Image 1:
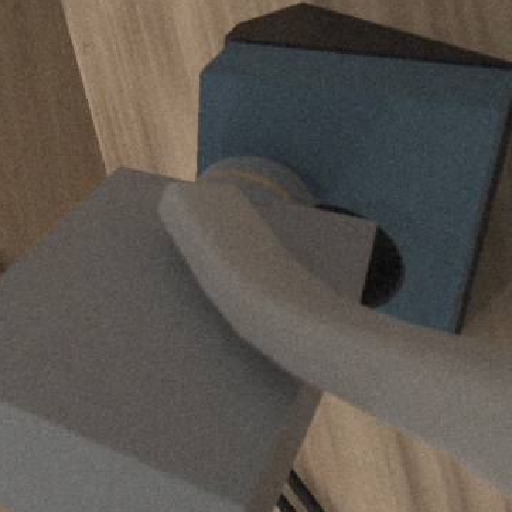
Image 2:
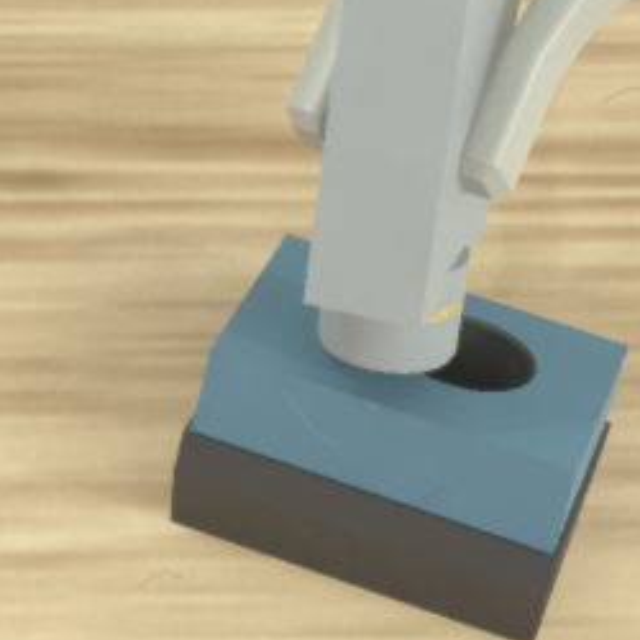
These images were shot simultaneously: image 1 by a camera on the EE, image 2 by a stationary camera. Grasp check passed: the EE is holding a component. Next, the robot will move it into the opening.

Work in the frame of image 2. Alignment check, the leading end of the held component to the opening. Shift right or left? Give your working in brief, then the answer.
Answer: Tip at (386, 344), opening at (462, 351)
Gap along the axis ≈ 3.3 mm
Pushed straight in, it lands at (380, 364)
Its miss has a component of 75.7 px left
Scale that way ≈ 7.36 px/mm
Offset = 75.7 / 7.36 = 10.3 mm
So: Right
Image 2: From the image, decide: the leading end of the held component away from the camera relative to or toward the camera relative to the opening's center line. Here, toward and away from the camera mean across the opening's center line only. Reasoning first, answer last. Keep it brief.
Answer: Image 2: tip at (386, 344), opening at (462, 351)
Image 1: tip at (253, 206), opening at (328, 259)
Let g be the gap along the axis, d the offset away from image 2's camera, and s the offset to the right in image 2
s ≈ -10.3 mm
In image 2 it looks -1.9 mm out along the axis: 0.88 g + 0.47 d + 0.01 s = -1.9
In image 1 it looks -13.1 mm across the axis (right is positive): 0.93 d + 0.36 s = -13.1
Solving: g = 3.4 mm, d = -10.1 mm
So: Toward
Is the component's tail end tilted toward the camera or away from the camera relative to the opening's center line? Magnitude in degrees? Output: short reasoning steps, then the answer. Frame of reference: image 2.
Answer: Tip at (386, 344)
30 mm back along its center line: (415, 138)
If it were straight, that would be at (438, 149)
The difference has a component of 5.8 px away from the camera
At about 3.2 px/mm, that's 5.8 / 3.2 = 1.8 mm
Its tail end leans asin(1.8 / 30) = 3° that way, so its tip points toward the camera
So: Away, 3 degrees
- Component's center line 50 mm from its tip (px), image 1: (133, 368)
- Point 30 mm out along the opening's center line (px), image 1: (264, 371)
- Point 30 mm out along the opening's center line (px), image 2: (516, 160)
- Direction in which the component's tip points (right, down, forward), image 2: [-0.09, 0.92, 0.38]
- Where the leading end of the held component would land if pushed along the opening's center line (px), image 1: (260, 196)
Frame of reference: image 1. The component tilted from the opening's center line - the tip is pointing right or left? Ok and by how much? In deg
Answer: 0 degrees
